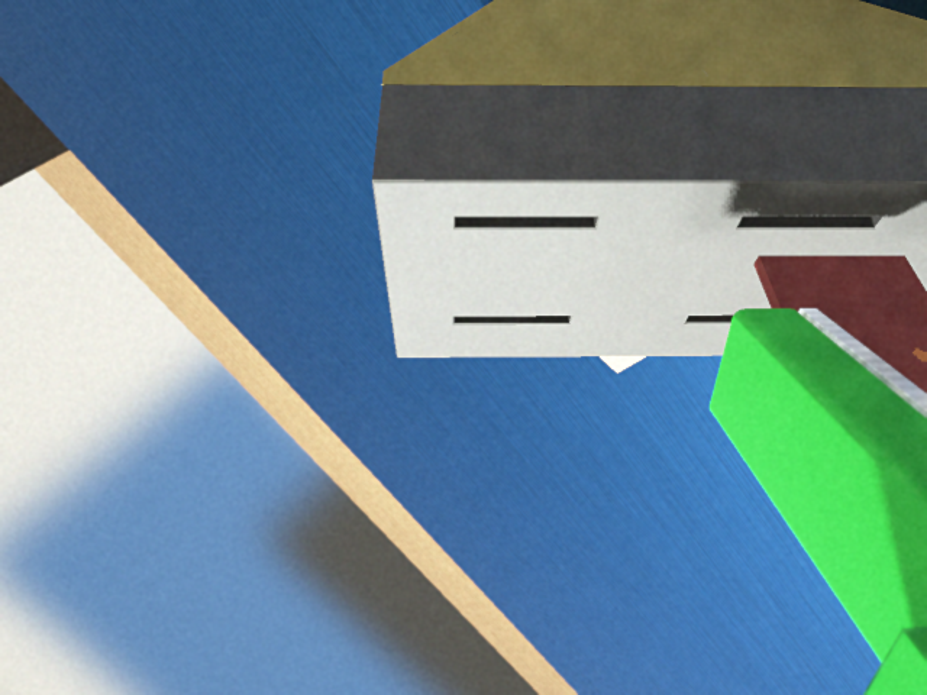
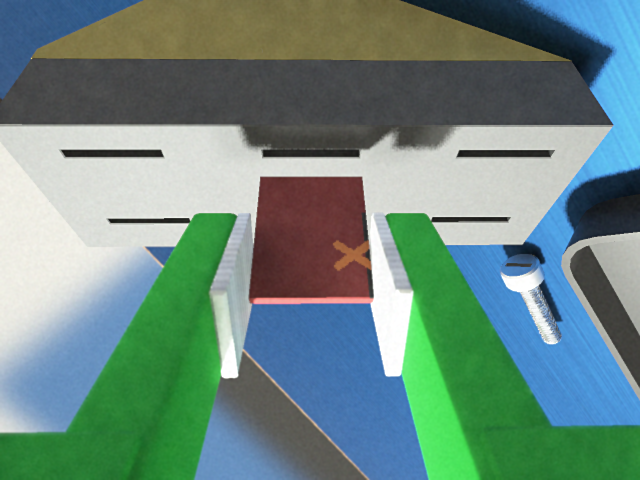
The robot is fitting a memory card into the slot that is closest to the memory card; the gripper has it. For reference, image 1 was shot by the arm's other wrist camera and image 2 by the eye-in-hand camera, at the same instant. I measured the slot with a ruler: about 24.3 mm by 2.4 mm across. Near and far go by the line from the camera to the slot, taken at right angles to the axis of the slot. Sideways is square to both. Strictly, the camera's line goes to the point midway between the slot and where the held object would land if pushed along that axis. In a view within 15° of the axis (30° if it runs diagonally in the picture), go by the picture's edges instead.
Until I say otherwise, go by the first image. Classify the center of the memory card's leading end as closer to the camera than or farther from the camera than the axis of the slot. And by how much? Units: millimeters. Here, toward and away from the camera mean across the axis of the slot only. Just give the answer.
0 mm
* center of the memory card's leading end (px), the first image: [828, 258]
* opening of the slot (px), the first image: [809, 223]
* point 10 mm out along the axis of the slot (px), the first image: [832, 266]
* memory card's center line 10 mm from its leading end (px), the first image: [852, 306]
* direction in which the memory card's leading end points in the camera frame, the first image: [-0.01, -0.82, 0.57]
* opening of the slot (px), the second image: [311, 154]
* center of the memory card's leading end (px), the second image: [311, 178]
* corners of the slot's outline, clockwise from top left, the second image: [262, 150], [360, 150], [359, 157], [263, 157]
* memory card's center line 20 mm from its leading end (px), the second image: [311, 249]
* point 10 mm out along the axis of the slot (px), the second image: [311, 183]
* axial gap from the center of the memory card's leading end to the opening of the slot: 8 mm
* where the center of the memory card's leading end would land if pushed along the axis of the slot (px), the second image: [311, 153]
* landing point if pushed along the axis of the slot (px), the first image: [809, 222]
